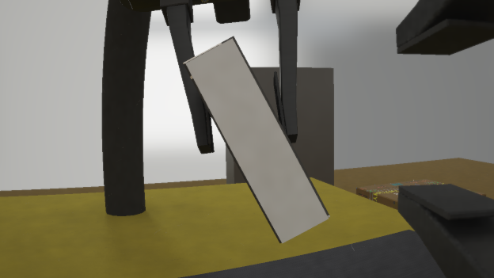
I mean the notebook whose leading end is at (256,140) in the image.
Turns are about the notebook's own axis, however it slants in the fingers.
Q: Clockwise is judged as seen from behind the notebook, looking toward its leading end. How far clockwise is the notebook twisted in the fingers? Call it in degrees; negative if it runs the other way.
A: 21
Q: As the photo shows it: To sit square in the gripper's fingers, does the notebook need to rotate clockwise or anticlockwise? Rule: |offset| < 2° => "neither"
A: Clockwise
